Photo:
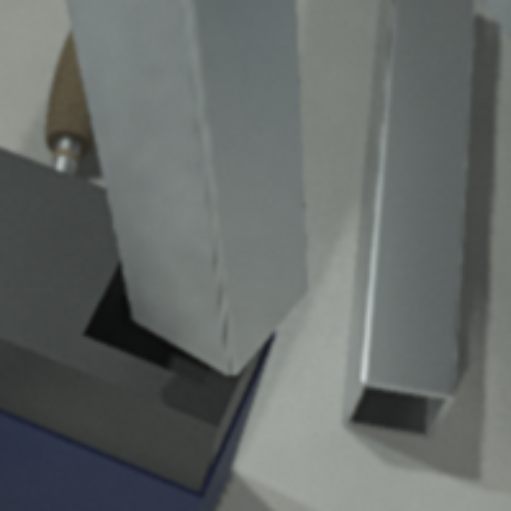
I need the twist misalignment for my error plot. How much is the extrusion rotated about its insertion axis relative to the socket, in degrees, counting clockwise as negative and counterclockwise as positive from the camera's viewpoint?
-15.4°
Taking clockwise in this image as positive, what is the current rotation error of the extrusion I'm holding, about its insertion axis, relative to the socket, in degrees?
+15.4°
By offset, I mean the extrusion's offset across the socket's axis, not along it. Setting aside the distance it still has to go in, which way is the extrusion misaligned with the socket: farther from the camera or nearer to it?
Nearer
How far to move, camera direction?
6 mm away from the camera.
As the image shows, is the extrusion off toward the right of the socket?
Yes
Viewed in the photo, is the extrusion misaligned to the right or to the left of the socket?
Right
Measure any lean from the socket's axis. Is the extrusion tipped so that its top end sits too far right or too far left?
left
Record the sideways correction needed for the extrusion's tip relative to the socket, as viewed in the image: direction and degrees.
Left, 12.1°
